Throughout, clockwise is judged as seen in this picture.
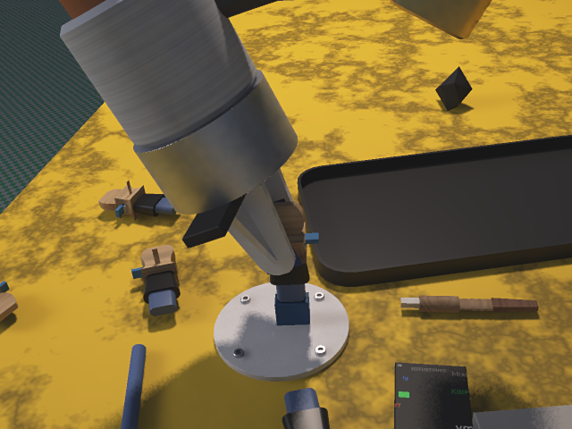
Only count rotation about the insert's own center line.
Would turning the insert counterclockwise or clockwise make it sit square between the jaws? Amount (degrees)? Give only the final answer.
11 degrees clockwise

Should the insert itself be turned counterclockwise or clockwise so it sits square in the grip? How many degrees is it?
11 degrees clockwise
